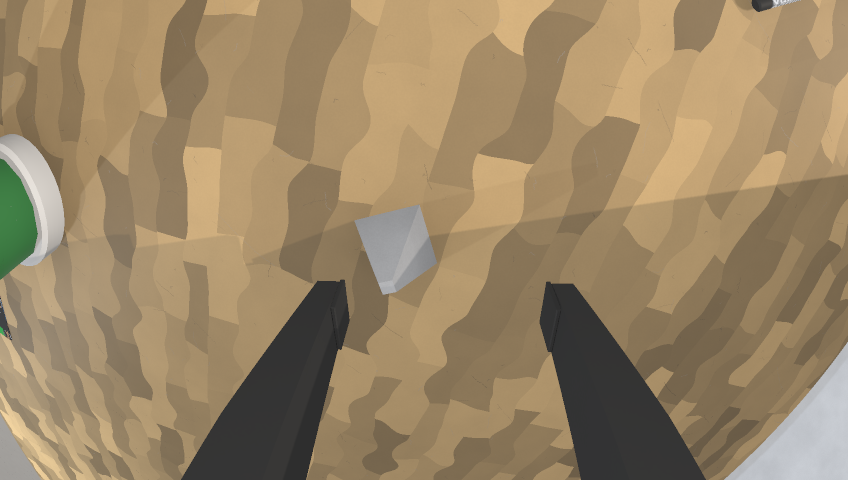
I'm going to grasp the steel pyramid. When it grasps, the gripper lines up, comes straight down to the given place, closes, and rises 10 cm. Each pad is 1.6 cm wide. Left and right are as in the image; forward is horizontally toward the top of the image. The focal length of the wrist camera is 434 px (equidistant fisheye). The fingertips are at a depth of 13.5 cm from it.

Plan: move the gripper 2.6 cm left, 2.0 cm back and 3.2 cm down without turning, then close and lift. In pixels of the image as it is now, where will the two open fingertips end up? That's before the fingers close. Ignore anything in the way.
(304, 293) and (455, 297)

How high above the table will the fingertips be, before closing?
4.5 cm

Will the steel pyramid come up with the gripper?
No.
